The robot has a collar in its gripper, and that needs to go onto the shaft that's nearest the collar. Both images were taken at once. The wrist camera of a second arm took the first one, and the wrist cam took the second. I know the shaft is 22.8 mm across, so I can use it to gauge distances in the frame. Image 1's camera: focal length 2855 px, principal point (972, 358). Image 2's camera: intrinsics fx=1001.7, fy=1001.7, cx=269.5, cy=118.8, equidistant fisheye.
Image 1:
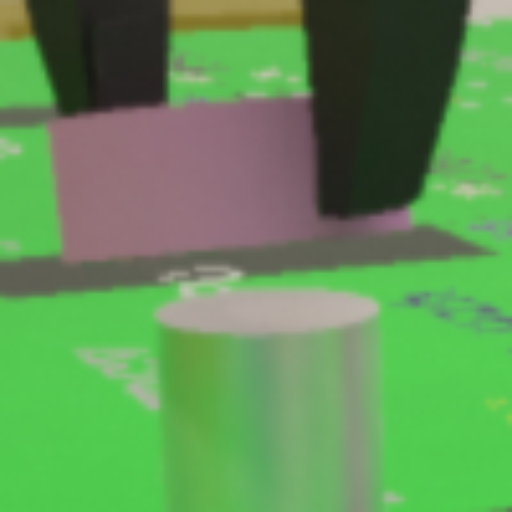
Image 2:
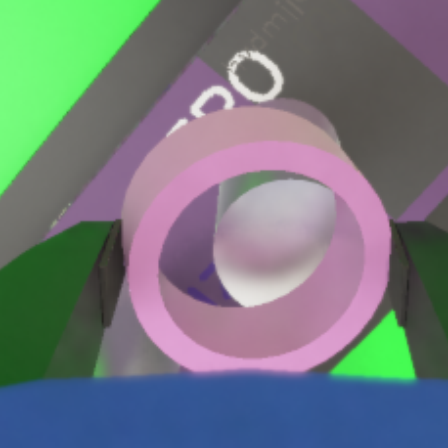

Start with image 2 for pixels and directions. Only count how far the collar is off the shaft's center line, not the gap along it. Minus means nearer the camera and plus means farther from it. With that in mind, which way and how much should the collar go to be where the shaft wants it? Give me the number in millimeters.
+8.1 mm
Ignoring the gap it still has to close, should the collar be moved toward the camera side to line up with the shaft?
No
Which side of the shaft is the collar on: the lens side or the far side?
the lens side
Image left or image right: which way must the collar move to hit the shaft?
Image right
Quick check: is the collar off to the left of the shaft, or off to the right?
It's off to the left.
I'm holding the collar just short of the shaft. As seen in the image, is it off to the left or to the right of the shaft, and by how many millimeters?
To the left, 6.5 mm
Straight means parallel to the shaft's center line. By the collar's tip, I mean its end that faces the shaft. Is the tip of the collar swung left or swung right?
It's swung left.
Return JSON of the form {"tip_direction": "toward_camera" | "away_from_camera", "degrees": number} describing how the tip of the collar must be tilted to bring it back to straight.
{"tip_direction": "away_from_camera", "degrees": 3.0}
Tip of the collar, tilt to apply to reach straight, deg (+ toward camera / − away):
-3.0°
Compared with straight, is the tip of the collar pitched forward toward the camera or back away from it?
The tip is pitched forward toward the camera.
